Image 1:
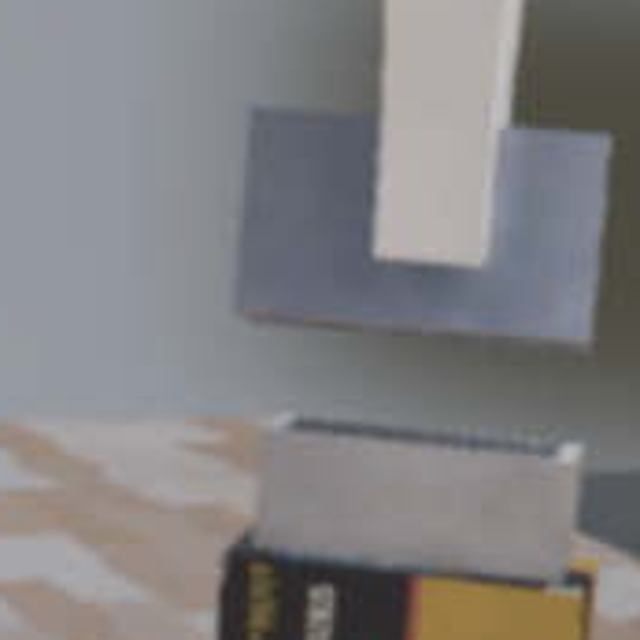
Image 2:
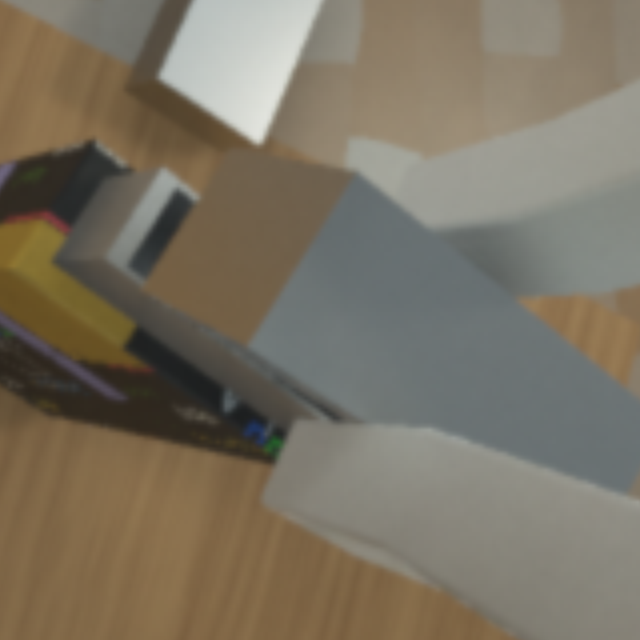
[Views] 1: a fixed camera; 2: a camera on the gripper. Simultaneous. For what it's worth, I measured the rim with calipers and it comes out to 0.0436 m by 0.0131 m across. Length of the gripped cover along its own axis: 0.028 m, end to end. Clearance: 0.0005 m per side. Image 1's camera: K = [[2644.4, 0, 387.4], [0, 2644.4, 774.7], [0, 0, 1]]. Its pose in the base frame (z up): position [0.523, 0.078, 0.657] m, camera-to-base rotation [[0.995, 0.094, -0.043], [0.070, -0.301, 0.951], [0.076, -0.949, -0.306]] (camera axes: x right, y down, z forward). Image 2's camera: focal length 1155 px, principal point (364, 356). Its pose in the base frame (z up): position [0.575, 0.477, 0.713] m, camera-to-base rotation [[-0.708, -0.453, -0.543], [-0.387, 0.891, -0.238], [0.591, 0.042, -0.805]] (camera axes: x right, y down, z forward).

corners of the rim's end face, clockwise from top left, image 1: (260, 428), (280, 413), (582, 445), (573, 462)
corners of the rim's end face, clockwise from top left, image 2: (163, 166), (404, 365), (360, 448), (104, 258)
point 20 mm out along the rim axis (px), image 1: (434, 293)
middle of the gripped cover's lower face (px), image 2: (346, 330)
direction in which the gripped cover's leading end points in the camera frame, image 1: [-0.09, 0.99, 0.10]
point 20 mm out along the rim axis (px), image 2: (362, 319)
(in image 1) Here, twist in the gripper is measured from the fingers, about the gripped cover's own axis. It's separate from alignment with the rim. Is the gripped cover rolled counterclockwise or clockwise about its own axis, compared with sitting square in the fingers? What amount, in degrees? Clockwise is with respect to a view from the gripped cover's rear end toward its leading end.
0°
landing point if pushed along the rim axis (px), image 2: (280, 327)
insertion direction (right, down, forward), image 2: [-0.59, -0.04, 0.81]
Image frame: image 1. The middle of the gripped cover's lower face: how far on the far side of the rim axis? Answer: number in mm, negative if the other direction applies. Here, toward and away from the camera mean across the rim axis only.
+0.4
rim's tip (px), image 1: (423, 437)
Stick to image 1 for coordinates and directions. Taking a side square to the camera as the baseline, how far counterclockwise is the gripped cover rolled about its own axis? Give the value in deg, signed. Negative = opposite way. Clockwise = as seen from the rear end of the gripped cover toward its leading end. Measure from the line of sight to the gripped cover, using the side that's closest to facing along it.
-4
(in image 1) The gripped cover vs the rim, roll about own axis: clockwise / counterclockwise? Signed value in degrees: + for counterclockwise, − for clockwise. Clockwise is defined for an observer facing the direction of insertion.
+4
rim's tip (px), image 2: (268, 316)
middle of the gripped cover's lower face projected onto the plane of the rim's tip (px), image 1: (406, 435)
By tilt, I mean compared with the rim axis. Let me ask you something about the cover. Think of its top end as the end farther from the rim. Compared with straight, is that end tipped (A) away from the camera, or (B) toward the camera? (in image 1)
A
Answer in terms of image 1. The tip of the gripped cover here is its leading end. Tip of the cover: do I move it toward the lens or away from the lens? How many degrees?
Away from the lens, 12°
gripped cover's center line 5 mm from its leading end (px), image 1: (418, 296)
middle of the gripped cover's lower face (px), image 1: (414, 333)
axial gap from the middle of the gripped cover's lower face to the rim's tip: 14.3 mm
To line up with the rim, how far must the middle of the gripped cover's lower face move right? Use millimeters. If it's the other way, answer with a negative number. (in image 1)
+2.3
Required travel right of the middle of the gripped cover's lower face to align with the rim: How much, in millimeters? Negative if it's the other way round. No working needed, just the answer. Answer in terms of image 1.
+2.3
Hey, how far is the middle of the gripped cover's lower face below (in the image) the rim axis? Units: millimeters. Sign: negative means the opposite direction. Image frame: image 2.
+1.3
